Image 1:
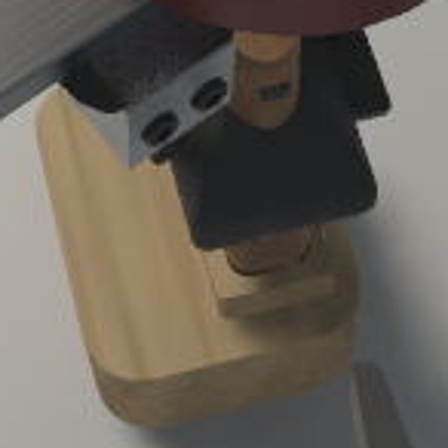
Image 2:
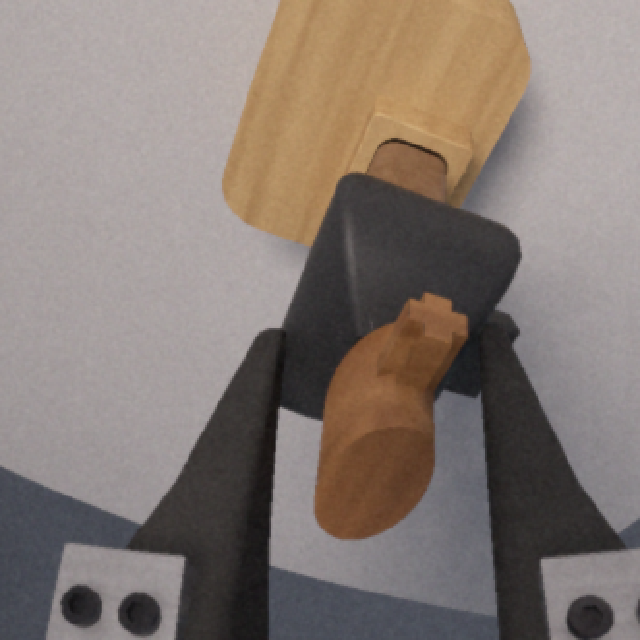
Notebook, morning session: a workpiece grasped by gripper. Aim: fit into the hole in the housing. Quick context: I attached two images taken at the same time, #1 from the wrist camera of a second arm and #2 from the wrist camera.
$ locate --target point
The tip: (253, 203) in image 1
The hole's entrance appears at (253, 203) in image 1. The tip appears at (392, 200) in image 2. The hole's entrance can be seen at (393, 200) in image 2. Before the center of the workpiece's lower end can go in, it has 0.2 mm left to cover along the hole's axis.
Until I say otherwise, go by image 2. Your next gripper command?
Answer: It's lined up and straight, so guide it straight in.

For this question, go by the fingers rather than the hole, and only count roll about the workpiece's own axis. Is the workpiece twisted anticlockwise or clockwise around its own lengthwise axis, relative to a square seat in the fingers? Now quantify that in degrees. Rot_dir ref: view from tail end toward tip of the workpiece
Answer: Clockwise, 24°

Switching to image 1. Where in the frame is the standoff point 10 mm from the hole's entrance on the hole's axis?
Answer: (253, 178)

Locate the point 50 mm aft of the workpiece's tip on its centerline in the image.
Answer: (248, 62)

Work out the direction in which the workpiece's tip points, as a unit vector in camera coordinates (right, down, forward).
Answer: [0.02, 0.46, 0.89]

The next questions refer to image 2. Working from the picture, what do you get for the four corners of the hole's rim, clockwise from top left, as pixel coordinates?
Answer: (384, 131), (454, 158), (401, 261), (337, 239)

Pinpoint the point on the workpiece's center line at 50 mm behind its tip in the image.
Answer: (378, 368)

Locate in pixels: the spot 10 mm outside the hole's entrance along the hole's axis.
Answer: (390, 226)

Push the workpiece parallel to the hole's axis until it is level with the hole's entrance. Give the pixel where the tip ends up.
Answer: (392, 200)

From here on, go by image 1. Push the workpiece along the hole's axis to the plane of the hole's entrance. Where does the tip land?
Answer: (253, 204)
